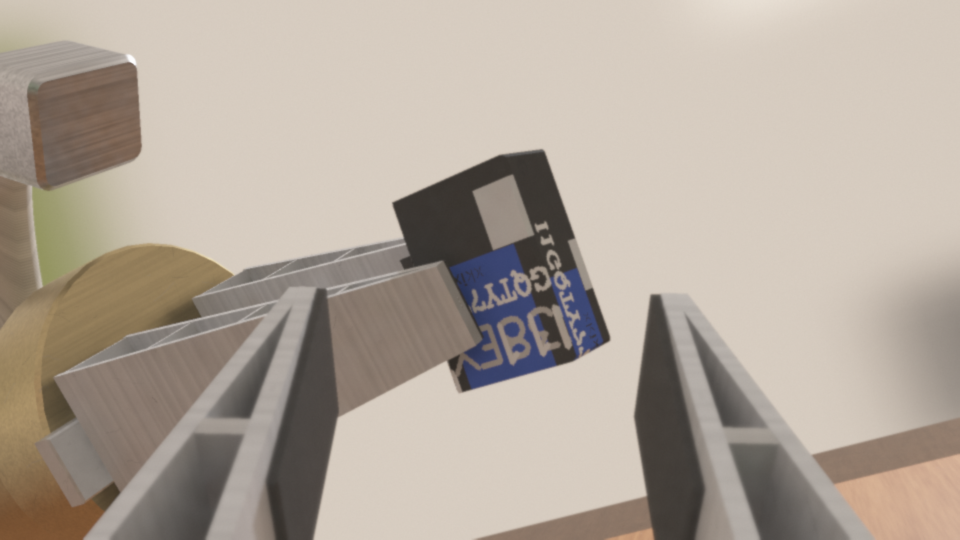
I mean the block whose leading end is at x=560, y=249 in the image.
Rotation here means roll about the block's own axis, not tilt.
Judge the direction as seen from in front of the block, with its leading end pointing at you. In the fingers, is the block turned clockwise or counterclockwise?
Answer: clockwise
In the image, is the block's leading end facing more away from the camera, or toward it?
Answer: toward
